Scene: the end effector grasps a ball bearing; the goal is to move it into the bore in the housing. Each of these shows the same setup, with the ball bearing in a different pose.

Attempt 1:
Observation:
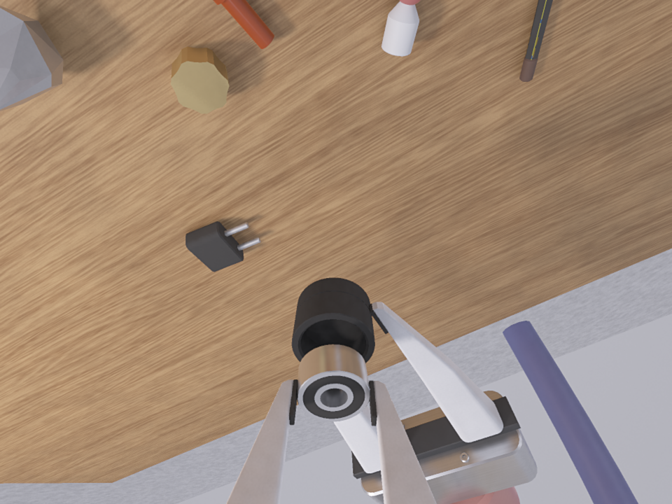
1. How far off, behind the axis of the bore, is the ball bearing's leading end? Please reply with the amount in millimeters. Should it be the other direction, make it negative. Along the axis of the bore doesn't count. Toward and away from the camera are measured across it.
4.3
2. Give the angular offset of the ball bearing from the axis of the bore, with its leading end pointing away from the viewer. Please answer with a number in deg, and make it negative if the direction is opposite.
1.8
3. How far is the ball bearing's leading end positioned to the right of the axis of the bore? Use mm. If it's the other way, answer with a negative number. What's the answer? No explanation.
-0.3
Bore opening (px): (333, 346)

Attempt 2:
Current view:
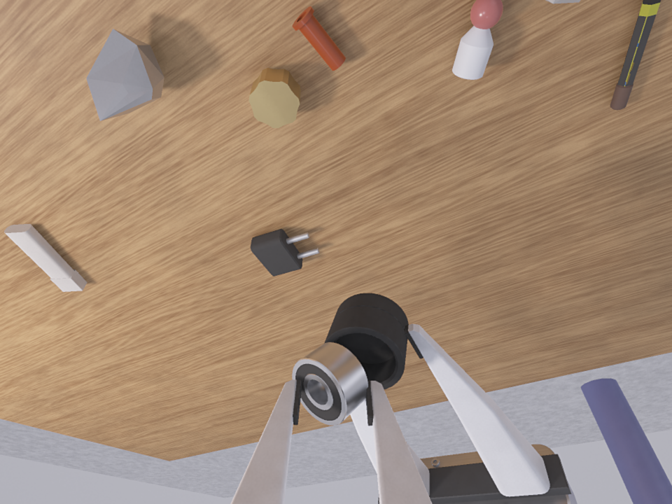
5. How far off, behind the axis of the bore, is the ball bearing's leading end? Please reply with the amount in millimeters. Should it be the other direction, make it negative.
1.7
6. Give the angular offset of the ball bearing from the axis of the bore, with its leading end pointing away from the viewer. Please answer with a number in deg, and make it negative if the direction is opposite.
1.3
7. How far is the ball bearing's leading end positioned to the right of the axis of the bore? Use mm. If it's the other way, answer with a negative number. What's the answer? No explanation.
-7.2
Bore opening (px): (362, 361)

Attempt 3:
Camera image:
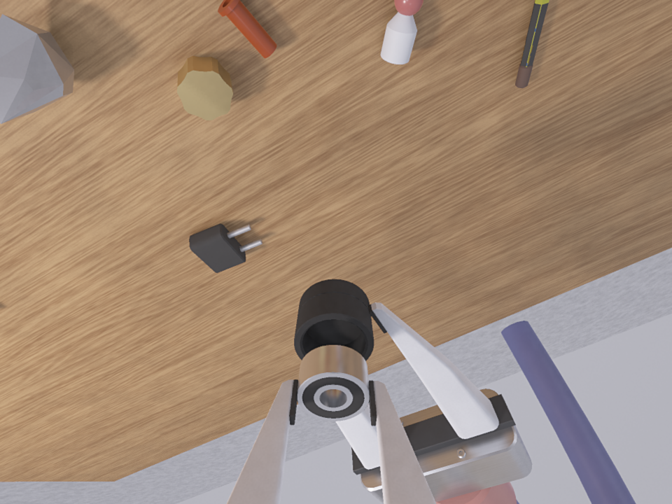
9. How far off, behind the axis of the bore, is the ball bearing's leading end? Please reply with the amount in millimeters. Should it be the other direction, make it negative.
0.0
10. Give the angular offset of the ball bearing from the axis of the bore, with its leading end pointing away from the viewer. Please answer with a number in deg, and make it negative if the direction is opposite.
0.0
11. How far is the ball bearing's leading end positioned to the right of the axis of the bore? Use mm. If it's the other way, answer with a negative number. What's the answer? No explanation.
0.0
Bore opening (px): (334, 345)
